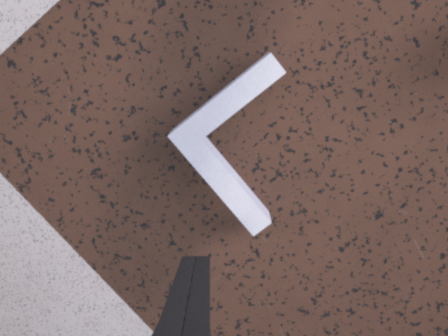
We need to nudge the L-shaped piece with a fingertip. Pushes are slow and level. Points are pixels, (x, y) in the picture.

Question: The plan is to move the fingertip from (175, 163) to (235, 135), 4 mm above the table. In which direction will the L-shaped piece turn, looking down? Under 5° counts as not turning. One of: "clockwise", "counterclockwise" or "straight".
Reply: straight
